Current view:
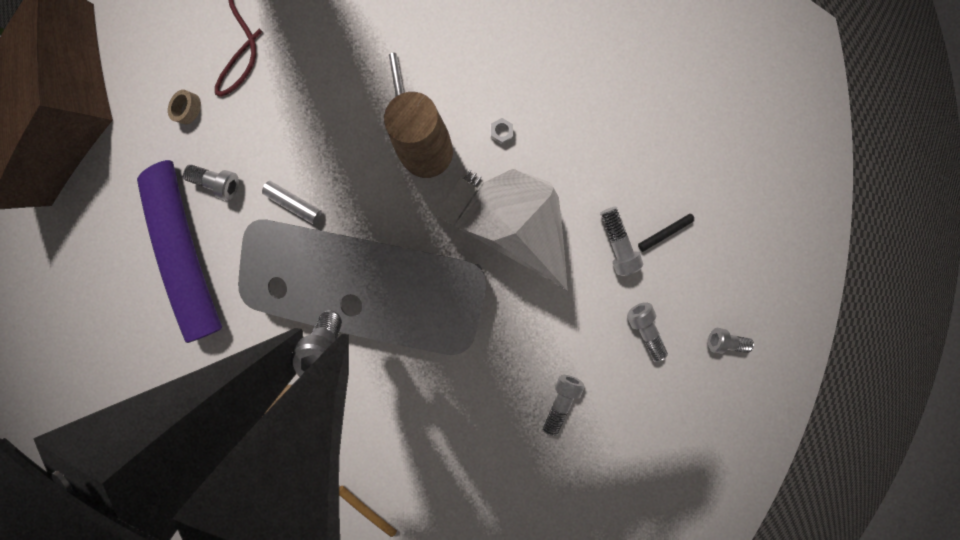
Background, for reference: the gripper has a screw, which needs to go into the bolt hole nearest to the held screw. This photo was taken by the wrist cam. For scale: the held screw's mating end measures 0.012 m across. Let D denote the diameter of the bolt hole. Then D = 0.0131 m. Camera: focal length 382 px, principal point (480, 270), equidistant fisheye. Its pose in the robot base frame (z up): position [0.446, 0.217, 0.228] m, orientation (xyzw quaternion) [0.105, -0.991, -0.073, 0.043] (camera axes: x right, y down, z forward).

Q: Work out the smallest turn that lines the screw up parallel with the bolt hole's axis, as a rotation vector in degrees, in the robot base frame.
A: [8, 8, 0]

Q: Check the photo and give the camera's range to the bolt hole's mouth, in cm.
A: 22.0 cm

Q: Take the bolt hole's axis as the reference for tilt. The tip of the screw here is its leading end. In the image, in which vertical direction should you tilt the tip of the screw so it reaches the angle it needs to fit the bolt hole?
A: Down

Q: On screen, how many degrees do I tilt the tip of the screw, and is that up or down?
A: 9.4°, down

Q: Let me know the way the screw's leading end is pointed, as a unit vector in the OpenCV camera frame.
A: [-0.17, -0.31, 0.93]

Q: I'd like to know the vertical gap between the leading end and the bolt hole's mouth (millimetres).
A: 33 mm

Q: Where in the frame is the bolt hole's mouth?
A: (351, 305)

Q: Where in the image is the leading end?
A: (330, 320)

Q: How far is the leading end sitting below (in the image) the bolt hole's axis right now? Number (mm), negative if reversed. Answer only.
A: 0

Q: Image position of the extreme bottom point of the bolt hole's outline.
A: (351, 316)

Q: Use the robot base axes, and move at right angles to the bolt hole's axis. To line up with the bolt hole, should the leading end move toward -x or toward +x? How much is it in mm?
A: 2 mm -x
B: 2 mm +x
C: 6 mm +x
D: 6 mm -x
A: A

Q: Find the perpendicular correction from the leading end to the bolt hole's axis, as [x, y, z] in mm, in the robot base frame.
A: [-1.9, 0.0, 0.0]

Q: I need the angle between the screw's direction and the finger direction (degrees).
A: 11.2°

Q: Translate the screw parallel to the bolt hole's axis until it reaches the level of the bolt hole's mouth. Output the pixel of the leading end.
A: (347, 304)

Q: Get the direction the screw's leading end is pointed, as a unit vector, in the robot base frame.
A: [0.14, -0.14, -0.98]

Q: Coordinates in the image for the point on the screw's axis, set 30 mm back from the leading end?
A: (317, 351)

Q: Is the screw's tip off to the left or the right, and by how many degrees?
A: The left, 6.0°

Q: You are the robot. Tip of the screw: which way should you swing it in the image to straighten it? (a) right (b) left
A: a

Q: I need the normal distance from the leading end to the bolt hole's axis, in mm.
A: 2 mm
